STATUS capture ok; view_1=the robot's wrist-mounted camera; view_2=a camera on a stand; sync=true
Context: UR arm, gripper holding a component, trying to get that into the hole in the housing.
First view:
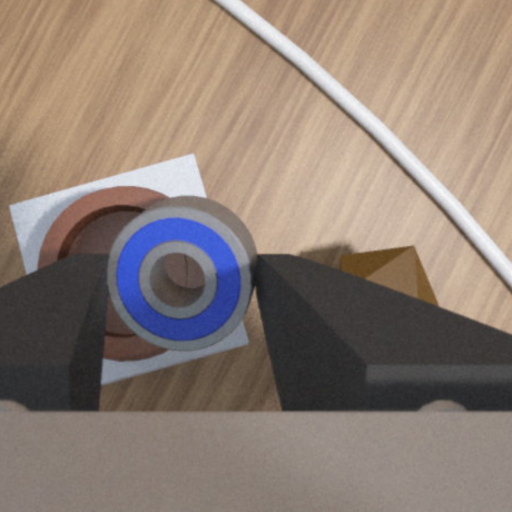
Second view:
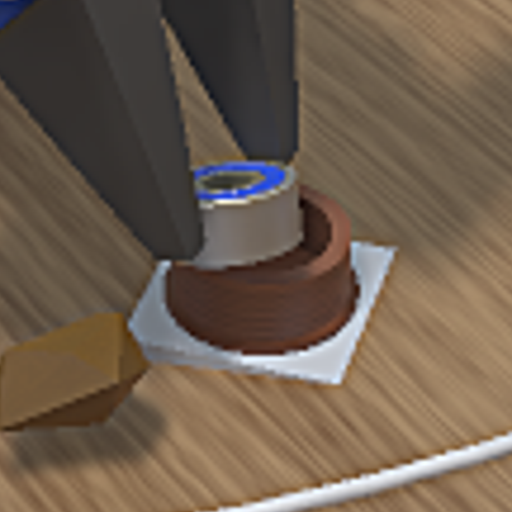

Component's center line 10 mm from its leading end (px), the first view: [178, 278]

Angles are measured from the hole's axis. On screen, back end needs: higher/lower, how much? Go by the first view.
Higher, 16.6°

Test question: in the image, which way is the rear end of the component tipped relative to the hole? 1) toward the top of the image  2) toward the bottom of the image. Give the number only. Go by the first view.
2
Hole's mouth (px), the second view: [264, 230]
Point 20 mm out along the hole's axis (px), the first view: [111, 266]

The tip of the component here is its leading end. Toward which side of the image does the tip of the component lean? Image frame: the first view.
Right

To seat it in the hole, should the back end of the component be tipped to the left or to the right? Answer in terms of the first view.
right
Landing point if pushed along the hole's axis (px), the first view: [188, 263]
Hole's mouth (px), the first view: [121, 270]
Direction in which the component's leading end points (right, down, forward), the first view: [0.24, -0.15, 0.96]
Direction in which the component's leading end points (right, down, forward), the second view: [0.10, 0.99, 0.10]
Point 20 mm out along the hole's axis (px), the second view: [269, 137]
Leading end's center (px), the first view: [189, 262]
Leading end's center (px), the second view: [233, 243]

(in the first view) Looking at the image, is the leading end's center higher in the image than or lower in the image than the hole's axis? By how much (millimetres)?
1.2 mm higher

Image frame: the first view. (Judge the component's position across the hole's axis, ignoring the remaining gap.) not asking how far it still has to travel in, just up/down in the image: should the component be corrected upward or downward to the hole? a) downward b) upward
a
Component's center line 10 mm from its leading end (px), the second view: [227, 188]
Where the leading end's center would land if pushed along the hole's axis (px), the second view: [232, 268]

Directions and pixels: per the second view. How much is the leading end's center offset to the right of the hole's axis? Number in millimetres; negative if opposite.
-5.4

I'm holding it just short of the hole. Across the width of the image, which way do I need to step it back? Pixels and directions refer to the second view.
To the right.
